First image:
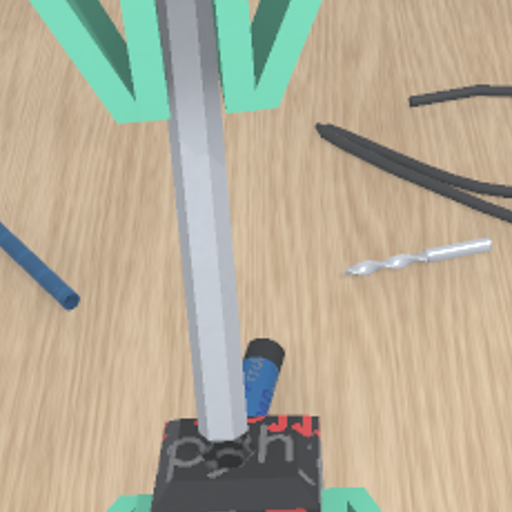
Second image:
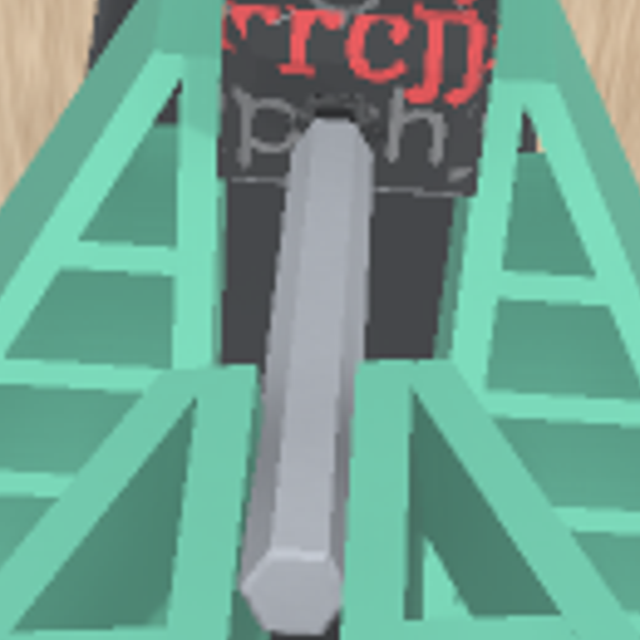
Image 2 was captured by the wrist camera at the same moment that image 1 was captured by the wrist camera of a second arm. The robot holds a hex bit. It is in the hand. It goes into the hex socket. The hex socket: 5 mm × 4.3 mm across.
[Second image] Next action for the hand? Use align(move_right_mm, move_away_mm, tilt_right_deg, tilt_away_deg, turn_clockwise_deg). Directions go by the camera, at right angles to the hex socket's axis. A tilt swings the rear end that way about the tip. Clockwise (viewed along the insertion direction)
align(0.0, 0.0, 0, 17, 0)
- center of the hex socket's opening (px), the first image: [226, 449]
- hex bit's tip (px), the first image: [223, 434]
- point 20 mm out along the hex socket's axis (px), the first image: [202, 265]
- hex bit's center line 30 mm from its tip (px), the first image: [192, 97]
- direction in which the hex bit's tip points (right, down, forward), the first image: [0.05, 0.93, 0.36]
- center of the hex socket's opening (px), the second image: [335, 129]
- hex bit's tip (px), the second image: [332, 150]
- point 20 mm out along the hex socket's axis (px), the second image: [318, 384]
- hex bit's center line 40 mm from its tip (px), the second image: [300, 535]
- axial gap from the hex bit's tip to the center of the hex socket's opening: 1.9 mm
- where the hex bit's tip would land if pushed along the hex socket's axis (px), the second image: [334, 129]
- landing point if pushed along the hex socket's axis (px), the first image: [225, 449]
